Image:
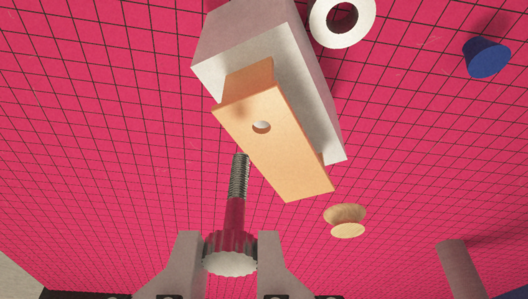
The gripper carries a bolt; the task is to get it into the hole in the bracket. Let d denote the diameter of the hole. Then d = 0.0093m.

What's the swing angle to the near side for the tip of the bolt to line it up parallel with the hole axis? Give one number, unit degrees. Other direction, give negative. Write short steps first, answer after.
If it were straight, the bolt would be seen about 50° from end-on
It's seen about 46° from end-on
Its tail end leans 50 - 46 = 4° to the near side, so its tip points to the far side
Final answer: 4
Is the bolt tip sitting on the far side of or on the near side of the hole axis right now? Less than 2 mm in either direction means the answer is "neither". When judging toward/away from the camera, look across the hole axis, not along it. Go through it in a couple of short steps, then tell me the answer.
Tip at (241, 157), hole at (261, 127)
Gap along the axis ≈ 17.3 mm
Pushed straight in, it lands at (243, 131)
Its miss has a component of 4.7 px to the far side
Scale that way ≈ 1.46 px/mm
Offset = 4.7 / 1.46 = 3.2 mm
Final answer: Far side
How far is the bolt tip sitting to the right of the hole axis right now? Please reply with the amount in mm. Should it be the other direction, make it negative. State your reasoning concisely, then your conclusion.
Tip at (241, 157), hole at (261, 127)
Gap along the axis ≈ 17.3 mm
Pushed straight in, it lands at (243, 131)
Its miss has a component of 18.0 px left
Scale that way ≈ 2.03 px/mm
Offset = 18.0 / 2.03 = 8.9 mm
Final answer: -8.9
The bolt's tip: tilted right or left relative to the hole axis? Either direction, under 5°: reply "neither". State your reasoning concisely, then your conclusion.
Tip at (241, 157)
50 mm back along its center line: (229, 264)
If it were straight, that would be at (232, 268)
The difference has a component of 2.2 px left
At about 2.96 px/mm, that's 2.2 / 2.96 = 0.7 mm
Its tail end leans asin(0.7 / 50) = 1° that way, so its tip points right
Final answer: neither
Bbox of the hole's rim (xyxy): [252, 120, 271, 134]
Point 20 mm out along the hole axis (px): (260, 158)
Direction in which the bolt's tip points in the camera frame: [0.02, -0.69, 0.72]
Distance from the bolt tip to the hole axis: 9.4 mm
